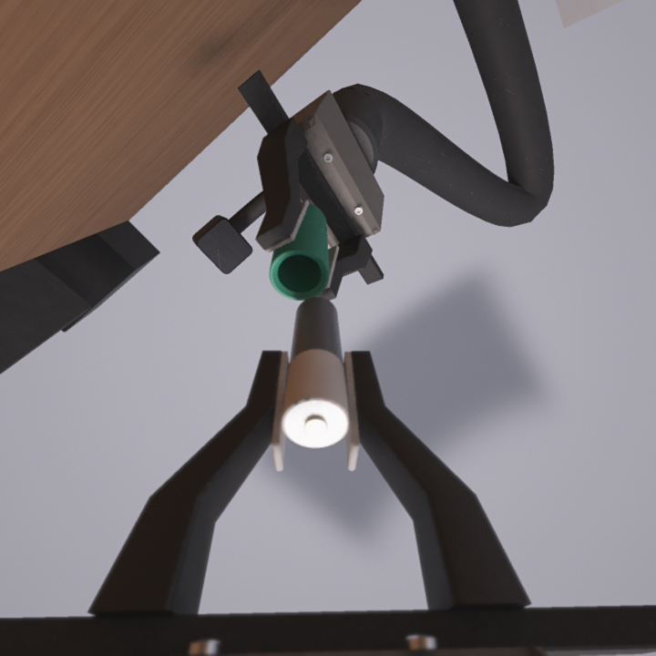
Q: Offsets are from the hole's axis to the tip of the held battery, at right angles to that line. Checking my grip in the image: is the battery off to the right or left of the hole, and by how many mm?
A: Right, 8.1 mm
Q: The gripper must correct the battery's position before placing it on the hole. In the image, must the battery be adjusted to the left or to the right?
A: To the left
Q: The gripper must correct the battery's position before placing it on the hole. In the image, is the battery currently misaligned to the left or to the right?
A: To the right
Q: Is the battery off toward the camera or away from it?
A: away
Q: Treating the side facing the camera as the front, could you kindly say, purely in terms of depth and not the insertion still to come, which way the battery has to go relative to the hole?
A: Toward the front
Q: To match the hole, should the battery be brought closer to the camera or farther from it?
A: Closer
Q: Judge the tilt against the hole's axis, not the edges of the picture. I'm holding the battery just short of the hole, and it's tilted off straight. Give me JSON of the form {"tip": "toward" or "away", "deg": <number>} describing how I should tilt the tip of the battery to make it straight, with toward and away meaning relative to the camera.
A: {"tip": "toward", "deg": 12}
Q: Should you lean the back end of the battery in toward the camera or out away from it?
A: away
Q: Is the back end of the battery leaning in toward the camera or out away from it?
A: toward
